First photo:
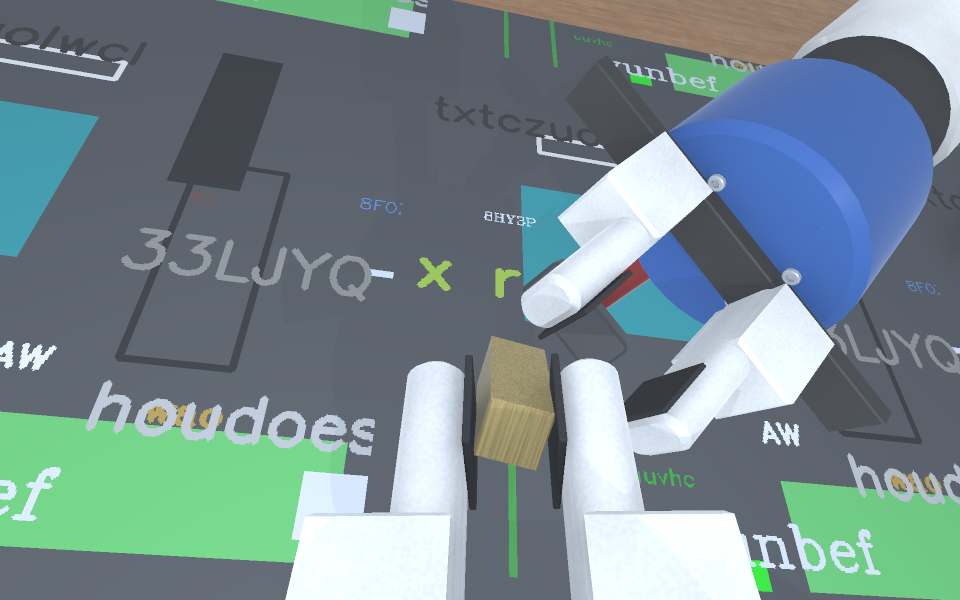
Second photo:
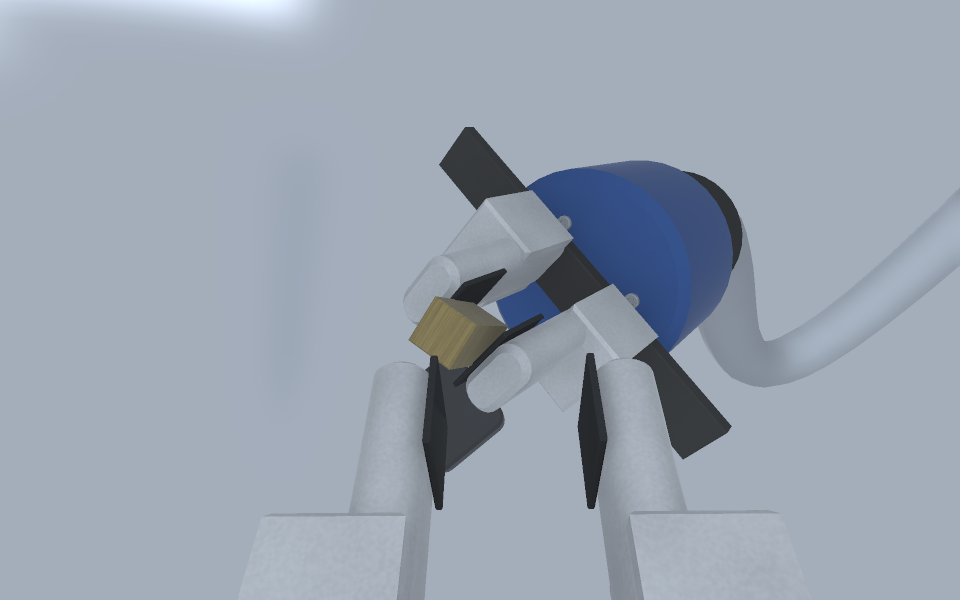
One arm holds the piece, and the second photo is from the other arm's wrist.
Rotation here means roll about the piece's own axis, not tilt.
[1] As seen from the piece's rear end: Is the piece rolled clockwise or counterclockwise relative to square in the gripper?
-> clockwise
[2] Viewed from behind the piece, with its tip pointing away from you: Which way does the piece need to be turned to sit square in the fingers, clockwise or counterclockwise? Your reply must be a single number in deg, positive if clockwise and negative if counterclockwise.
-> -17.3
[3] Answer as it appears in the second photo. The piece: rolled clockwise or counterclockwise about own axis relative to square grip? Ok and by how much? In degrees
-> counterclockwise, 17.3°
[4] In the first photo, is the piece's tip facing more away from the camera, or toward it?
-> away
